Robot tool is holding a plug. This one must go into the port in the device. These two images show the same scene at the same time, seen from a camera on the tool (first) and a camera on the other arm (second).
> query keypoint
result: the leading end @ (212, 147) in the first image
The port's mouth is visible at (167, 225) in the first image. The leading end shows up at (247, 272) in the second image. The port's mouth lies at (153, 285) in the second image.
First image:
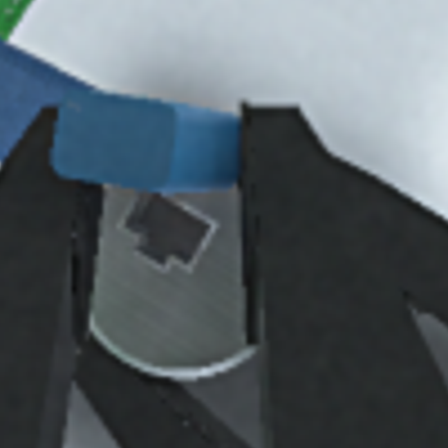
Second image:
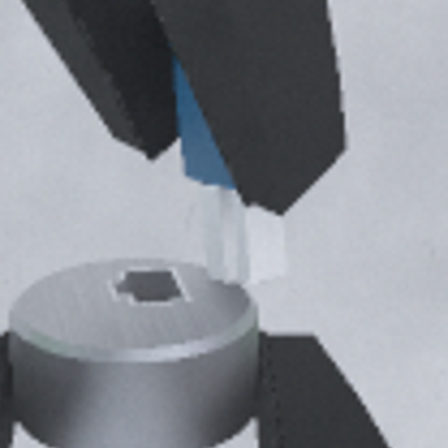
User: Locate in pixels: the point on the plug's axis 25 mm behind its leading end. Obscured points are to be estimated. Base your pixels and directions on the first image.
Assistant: (174, 144)
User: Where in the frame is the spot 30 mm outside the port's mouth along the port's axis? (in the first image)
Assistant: (140, 233)
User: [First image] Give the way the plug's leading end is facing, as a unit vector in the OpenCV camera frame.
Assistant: [0.22, 0.12, 0.97]
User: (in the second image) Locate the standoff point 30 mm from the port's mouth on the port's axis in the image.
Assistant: (150, 92)
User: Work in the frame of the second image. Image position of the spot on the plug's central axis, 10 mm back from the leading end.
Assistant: (241, 209)
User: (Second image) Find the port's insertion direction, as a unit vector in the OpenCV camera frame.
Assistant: [0.01, 0.94, 0.33]
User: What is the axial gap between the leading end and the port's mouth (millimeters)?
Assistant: 0.9
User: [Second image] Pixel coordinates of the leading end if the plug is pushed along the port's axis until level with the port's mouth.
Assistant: (247, 278)
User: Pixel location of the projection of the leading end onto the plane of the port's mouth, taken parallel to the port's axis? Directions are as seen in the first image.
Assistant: (213, 147)
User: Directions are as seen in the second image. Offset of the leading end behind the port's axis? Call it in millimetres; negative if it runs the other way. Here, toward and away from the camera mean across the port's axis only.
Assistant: 2.9
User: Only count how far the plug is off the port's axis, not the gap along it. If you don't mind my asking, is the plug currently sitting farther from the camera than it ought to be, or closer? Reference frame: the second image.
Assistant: farther
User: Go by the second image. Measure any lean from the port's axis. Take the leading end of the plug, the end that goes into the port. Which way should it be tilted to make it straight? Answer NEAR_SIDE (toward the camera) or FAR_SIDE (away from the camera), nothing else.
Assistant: FAR_SIDE
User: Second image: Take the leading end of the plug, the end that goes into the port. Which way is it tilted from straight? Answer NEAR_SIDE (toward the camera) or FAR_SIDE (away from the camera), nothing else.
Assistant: NEAR_SIDE
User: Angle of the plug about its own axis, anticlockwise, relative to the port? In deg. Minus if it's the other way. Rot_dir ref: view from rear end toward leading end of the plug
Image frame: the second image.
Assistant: 21
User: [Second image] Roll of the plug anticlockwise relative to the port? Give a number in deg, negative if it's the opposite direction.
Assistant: 21
